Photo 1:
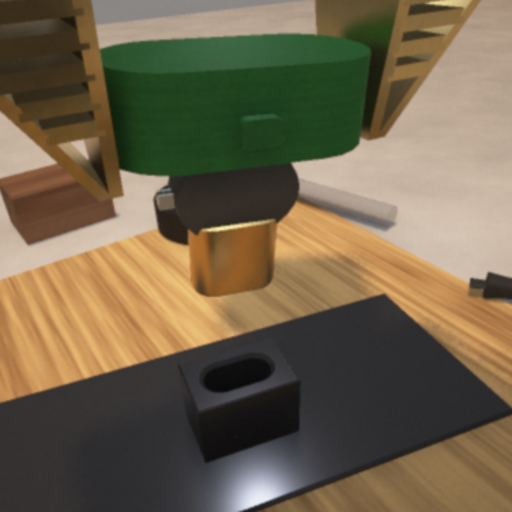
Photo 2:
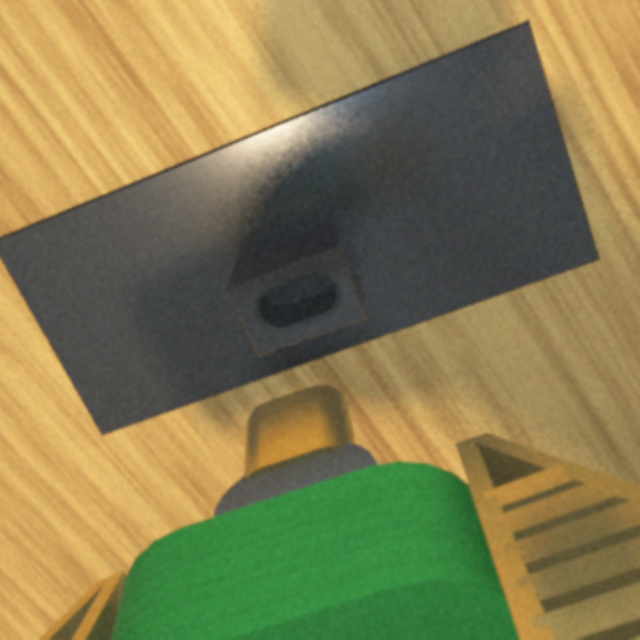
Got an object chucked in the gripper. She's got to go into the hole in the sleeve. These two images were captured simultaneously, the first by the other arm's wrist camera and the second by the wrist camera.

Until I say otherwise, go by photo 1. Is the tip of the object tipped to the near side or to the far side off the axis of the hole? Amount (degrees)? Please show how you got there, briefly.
If it were straight, the object would be seen about 56° from end-on
It's seen about 55° from end-on
Its rear end leans 56 - 55 = 1° to the near side, so its tip points to the far side
=> 1° to the far side
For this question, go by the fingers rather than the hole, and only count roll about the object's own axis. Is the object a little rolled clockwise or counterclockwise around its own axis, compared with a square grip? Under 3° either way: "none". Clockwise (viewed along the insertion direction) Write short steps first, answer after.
Across its tip, its midline runs from [194, 288] to [269, 275]
Square in the fingers, that would run from [195, 290] to [267, 272]
So it's rolled about 6° clockwise
=> Clockwise
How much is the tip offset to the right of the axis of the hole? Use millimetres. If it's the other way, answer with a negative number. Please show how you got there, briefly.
Tip at [232, 281], hole at [237, 371]
Gap along the axis ≈ 29.8 mm
Pushed straight in, it lands at [240, 387]
Its miss has a component of 1.6 px right
Scale that way ≈ 4.19 px/mm
Offset = 1.6 / 4.19 = 0.4 mm
=> 0.4
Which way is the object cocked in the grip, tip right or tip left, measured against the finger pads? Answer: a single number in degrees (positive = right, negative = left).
-3
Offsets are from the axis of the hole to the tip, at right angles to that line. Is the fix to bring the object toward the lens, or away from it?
Away from the lens, 5.3 mm.
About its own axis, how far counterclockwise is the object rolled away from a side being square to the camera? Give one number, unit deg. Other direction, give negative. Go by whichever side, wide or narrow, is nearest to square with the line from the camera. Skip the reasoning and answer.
18
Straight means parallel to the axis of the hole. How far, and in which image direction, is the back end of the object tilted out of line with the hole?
4° to the right
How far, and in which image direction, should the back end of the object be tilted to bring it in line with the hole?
4° to the left
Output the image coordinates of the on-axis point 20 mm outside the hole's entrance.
[232, 305]
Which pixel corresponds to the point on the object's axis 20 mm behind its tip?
[233, 187]
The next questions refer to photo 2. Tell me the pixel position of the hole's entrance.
[297, 304]
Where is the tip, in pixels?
[297, 413]
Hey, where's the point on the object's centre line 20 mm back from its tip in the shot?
[304, 514]
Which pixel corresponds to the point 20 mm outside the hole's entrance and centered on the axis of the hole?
[294, 353]
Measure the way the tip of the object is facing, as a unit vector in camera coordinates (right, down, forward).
[-0.05, -0.27, 0.96]
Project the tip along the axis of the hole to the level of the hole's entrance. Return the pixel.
[301, 326]
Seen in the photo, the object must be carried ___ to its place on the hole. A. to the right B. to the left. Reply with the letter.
B
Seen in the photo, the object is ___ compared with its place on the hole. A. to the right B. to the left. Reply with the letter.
A
